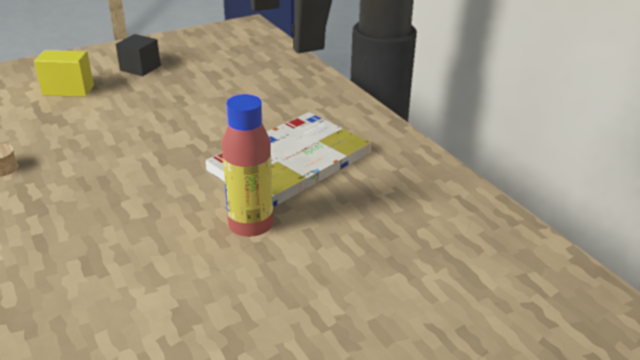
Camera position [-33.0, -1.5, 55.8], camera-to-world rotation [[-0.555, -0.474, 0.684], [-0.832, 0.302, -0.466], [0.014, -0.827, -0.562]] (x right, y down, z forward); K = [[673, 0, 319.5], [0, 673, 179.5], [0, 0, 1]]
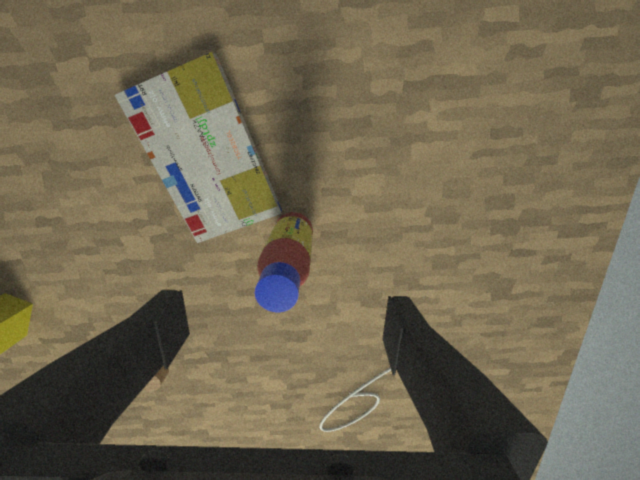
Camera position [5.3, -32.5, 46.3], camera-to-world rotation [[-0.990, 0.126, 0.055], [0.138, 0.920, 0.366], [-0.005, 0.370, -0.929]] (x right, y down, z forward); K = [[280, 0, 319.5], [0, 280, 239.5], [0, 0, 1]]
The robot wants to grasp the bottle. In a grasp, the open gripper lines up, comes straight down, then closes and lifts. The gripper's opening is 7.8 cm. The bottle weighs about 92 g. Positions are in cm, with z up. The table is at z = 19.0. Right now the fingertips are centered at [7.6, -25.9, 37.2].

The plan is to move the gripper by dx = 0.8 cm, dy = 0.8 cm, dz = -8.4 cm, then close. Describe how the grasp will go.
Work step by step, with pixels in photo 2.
Open fingertips: [233, 248] and [347, 251]
Their height above the table: 9.8 cm
Way in: clear.
The fingers overlap it by 2.2 cm from their tips.
They only catch its edge, so the first finger pushes it aside.
Answer: A finger catches its edge, and pushes it aside.
